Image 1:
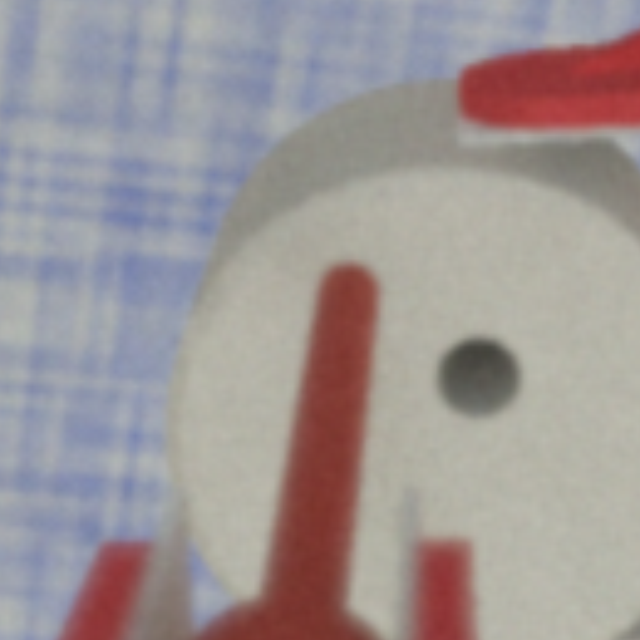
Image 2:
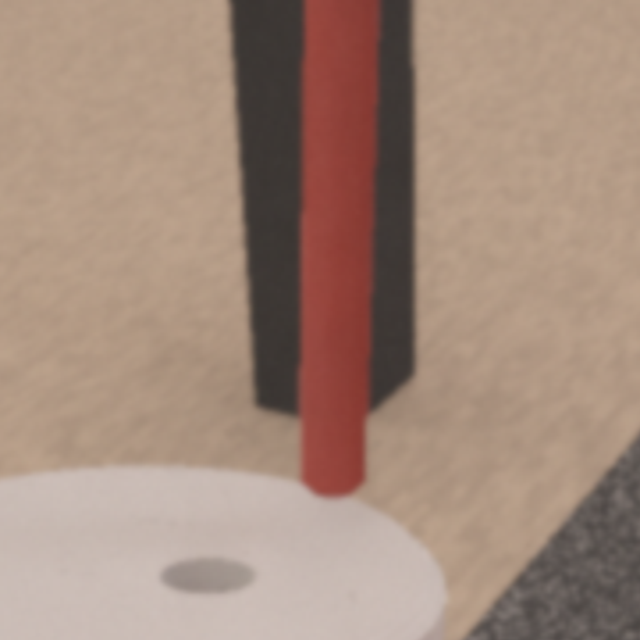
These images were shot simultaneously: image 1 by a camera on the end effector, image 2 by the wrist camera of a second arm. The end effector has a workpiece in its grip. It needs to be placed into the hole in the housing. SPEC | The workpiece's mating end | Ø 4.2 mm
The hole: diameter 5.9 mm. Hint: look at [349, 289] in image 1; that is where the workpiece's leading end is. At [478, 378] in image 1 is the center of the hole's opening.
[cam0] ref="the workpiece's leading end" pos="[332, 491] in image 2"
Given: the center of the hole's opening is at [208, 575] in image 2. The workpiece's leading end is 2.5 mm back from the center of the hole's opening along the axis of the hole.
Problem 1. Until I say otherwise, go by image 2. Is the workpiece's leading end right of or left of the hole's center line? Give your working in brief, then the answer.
Tip at [332, 491], hole at [208, 575]
Gap along the axis ≈ 2.5 mm
Pushed straight in, it lands at [331, 528]
Its miss has a component of 123.3 px right
Scale that way ≈ 15.95 px/mm
Offset = 123.3 / 15.95 = 7.7 mm
=> Right

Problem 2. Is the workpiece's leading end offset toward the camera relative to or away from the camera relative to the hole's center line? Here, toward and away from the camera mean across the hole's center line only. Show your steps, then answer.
Image 2: tip at [332, 491], hole at [208, 575]
Image 1: tip at [349, 289], hole at [478, 378]
Let g be the gap along the axis, d the offset away from image 2's camera, and s the offset to the right in image 2
s ≈ 7.7 mm
In image 2 it looks 5.3 mm out along the axis: 0.93 g + 0.37 d - 0.02 s = 5.3
In image 1 it looks -8.5 mm across the axis (right is positive): -1.0 d - 0.04 s = -8.5
Solving: g = 2.6 mm, d = 8.2 mm
=> Away
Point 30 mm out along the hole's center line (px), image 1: [481, 563]
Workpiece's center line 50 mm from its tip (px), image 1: [299, 627]
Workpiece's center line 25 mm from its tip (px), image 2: [340, 82]
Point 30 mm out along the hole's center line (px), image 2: [201, 49]
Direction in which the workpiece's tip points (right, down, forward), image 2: [0.00, 0.91, 0.40]
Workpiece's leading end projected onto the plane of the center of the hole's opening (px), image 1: [351, 277]

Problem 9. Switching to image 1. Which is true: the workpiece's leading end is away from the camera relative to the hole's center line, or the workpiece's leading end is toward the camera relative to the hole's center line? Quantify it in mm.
Toward, 6.7 mm

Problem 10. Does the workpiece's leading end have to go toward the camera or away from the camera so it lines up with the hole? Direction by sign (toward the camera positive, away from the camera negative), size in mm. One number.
-6.7

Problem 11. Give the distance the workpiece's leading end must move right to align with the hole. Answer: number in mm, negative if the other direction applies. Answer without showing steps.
+9.0

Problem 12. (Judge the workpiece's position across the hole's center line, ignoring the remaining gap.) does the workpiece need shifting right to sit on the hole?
yes
